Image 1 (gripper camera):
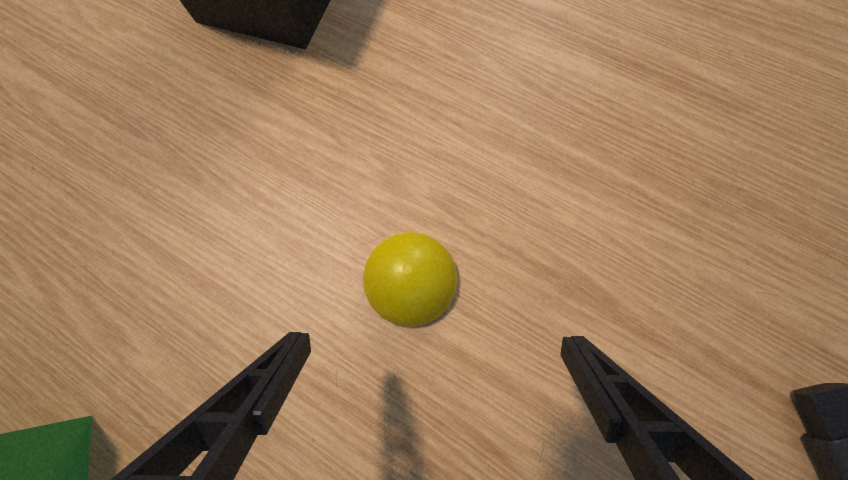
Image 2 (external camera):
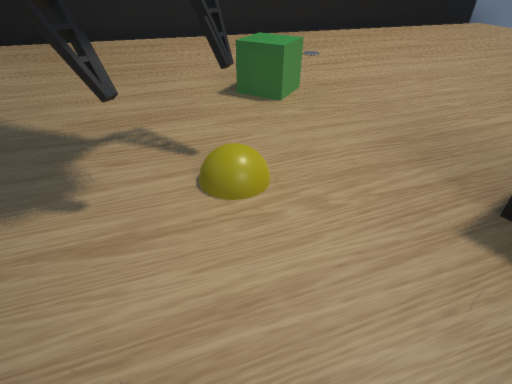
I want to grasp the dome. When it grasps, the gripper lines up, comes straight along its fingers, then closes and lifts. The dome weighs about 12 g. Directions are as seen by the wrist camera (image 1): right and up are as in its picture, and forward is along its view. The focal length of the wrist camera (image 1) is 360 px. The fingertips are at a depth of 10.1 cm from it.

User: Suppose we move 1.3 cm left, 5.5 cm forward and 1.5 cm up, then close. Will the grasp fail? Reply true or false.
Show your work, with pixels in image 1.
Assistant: Open fingertips: (321, 272) and (482, 273)
Their height above the table: 0.7 cm
Way in: clear.
The fingers overlap it by 1.6 cm from their tips.
Width at the pads: 3.9 cm
Once gripped, the pads press on it about 15° from head-on.
Weight: about 12 g
Center of mass: (409, 275)
The pads can hold that.
Answer: false
